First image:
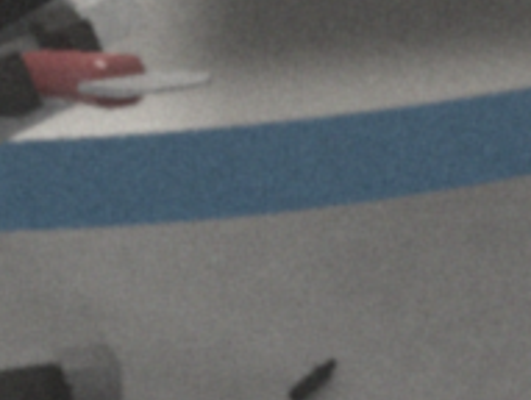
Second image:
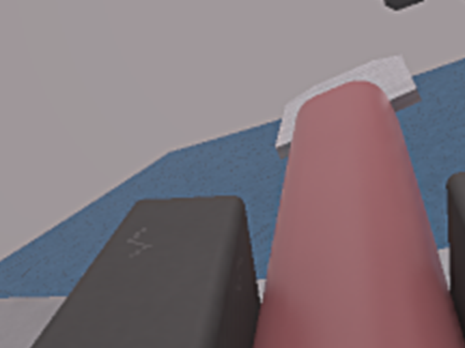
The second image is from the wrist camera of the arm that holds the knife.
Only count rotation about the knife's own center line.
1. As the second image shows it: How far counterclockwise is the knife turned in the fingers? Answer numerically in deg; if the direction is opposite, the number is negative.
18

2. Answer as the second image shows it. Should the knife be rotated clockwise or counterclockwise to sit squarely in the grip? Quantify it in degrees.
Clockwise, 18 degrees

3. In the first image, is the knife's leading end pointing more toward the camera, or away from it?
Toward

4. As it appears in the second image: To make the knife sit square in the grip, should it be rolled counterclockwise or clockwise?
Clockwise
